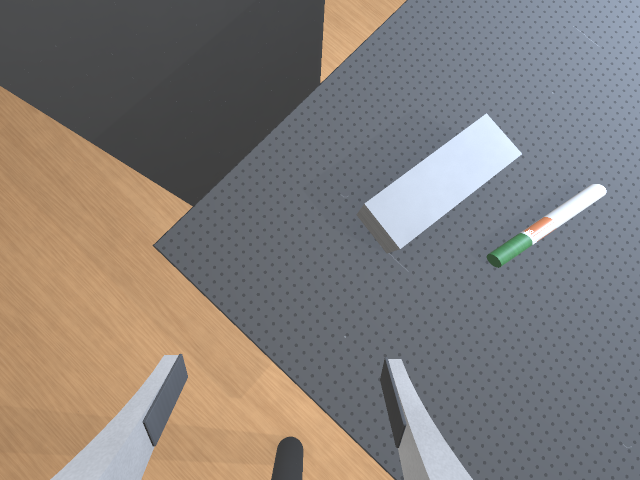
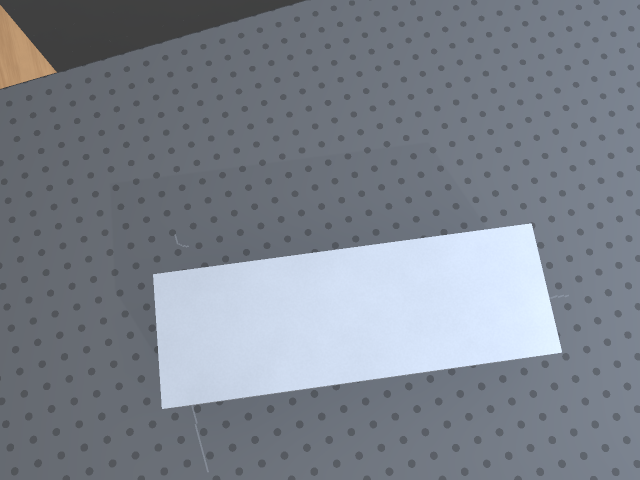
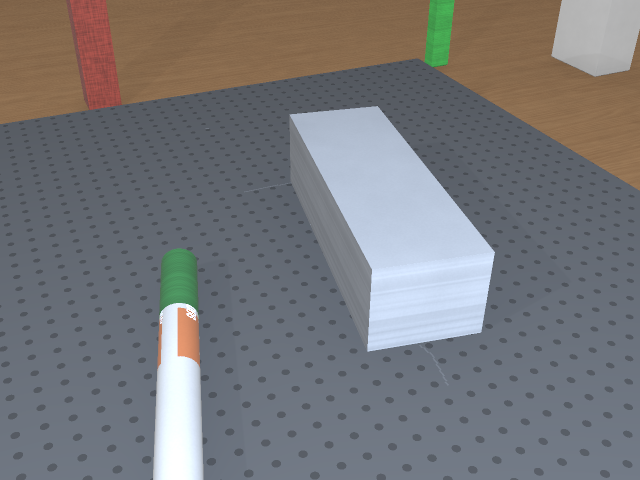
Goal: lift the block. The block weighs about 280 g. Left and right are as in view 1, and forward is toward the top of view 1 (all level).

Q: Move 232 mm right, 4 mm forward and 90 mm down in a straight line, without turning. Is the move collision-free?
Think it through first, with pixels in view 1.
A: Path of the gripper's tip: (285, 367) to (572, 323)
Height above the table: 134 mm to 44 mm
Nothing is in the way.
Answer: Yes
